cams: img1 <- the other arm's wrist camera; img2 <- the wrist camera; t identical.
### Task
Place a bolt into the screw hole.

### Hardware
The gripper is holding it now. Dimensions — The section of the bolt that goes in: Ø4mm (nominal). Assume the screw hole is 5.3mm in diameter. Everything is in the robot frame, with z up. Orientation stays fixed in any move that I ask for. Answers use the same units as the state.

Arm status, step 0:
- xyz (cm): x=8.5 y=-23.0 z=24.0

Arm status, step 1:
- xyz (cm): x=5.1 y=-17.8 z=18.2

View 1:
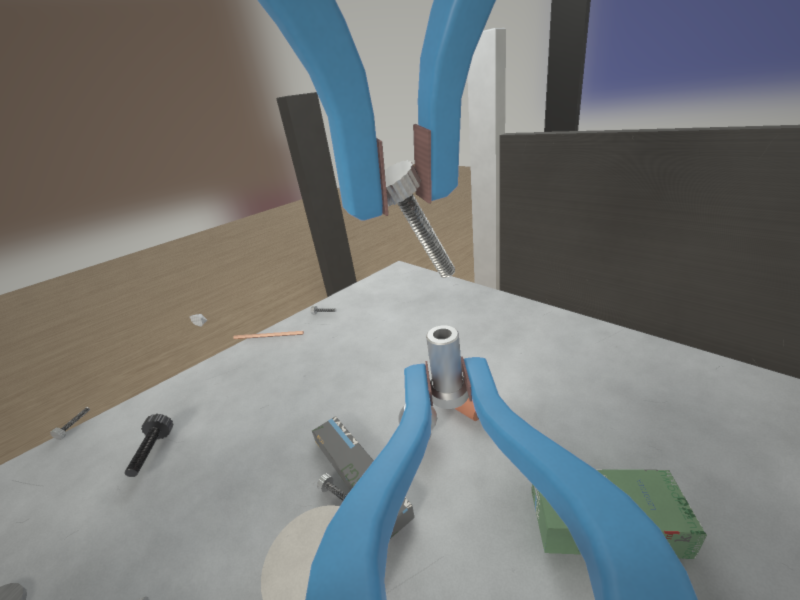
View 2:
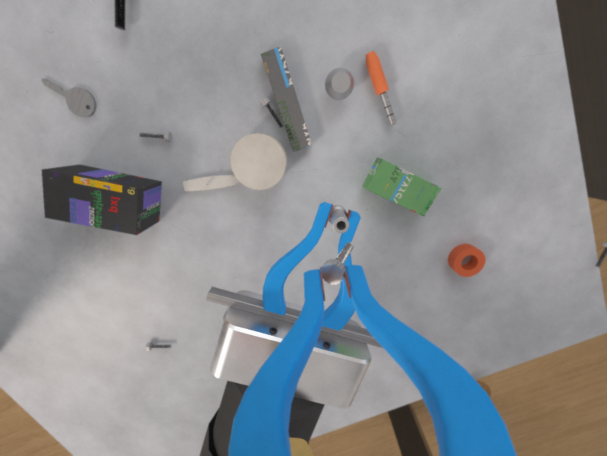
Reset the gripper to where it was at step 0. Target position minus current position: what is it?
x=3.4 y=-5.2 z=5.8
